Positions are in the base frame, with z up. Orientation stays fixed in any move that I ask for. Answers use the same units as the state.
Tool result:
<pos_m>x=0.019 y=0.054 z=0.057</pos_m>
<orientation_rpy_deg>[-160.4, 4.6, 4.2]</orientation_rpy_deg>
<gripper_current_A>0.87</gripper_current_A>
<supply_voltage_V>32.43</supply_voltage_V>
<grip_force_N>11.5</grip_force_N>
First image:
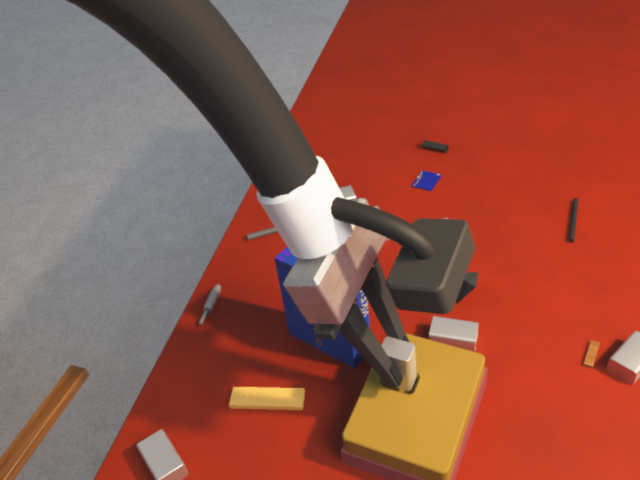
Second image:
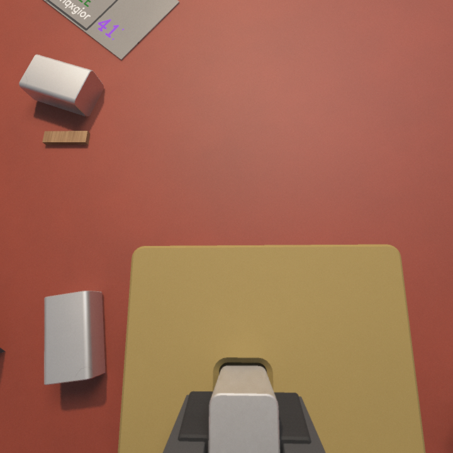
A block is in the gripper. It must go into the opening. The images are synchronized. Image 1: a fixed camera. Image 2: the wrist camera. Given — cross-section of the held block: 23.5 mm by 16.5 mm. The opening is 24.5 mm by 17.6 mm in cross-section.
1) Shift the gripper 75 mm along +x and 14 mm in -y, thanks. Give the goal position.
x=0.094 y=0.040 z=0.057
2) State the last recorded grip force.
11.5 N
